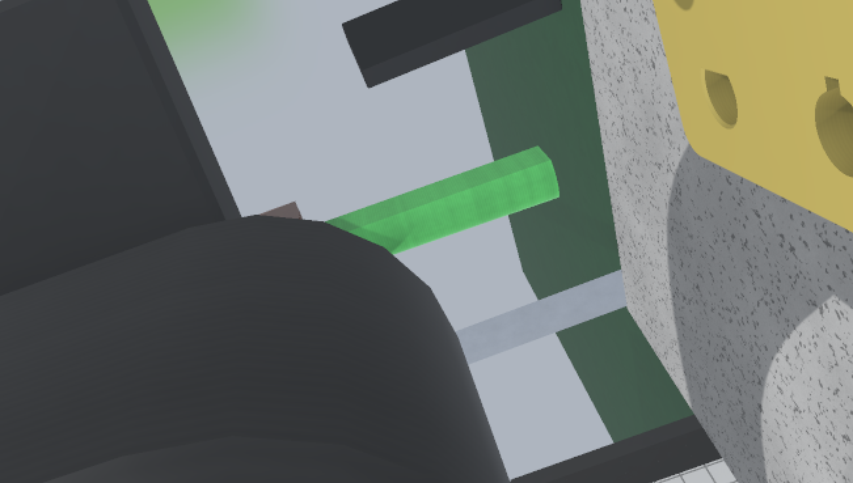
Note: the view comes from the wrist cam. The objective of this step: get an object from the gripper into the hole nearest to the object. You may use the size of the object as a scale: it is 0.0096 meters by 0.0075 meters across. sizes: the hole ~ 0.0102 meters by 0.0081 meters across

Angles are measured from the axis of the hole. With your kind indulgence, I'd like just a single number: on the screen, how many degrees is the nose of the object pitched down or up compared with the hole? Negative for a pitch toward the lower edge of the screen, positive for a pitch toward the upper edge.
-2°

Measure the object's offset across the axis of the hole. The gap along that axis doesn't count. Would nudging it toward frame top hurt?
No

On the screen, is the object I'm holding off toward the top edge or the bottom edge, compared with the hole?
bottom

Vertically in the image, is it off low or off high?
Low

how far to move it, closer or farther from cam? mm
closer, 4.9 mm

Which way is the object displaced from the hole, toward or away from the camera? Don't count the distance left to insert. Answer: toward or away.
away

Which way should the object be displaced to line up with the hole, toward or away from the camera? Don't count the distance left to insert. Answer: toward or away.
toward
